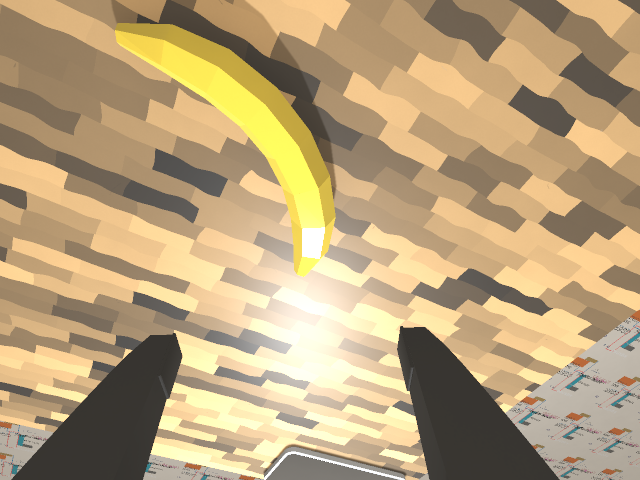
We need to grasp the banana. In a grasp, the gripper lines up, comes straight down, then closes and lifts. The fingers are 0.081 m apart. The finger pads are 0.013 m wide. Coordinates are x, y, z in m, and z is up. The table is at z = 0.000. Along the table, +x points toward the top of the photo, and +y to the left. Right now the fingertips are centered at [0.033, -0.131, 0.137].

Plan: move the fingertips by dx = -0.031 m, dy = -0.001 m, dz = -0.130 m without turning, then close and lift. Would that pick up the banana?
Yes

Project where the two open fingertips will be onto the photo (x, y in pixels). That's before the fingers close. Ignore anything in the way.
[240, 227] and [359, 224]
